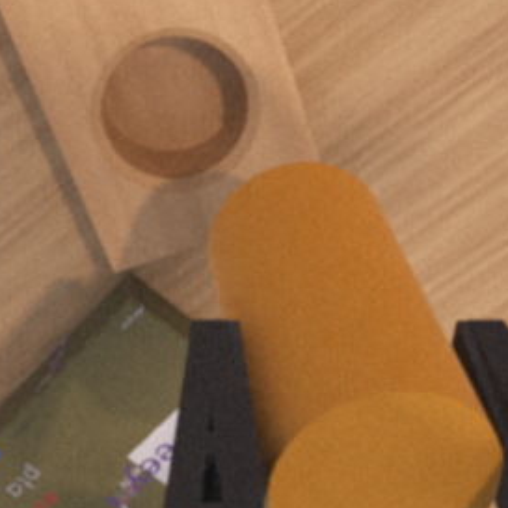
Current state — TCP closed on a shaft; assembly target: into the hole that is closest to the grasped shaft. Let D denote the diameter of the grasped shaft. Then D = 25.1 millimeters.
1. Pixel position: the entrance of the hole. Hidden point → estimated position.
[175, 113]
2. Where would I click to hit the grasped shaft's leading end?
[295, 242]
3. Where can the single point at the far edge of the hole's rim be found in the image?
[192, 180]
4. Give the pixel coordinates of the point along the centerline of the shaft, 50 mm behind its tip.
[379, 471]
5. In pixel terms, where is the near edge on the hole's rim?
[156, 42]
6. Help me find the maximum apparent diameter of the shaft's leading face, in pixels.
180 px
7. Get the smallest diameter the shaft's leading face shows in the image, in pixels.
150 px
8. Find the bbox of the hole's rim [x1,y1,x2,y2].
[101, 39, 249, 182]
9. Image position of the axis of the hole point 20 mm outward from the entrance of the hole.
[182, 155]
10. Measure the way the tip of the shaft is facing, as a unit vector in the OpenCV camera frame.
[-0.05, -0.58, 0.81]
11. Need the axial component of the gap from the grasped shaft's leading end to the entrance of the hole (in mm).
43.8 mm
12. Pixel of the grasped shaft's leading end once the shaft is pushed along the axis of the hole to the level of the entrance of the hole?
[261, 135]
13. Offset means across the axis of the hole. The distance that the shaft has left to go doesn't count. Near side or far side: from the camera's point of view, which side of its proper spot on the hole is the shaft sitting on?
Far side
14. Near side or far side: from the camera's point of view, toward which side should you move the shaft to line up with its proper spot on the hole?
Near side
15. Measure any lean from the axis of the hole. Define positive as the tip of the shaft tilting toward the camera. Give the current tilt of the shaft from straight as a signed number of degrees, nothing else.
5
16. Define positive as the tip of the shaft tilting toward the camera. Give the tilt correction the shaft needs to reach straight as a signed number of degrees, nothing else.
-5
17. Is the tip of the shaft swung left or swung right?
It's swung left.
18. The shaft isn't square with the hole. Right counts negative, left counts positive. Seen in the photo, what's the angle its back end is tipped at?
-2°
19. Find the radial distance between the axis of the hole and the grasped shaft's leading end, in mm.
15.4 mm
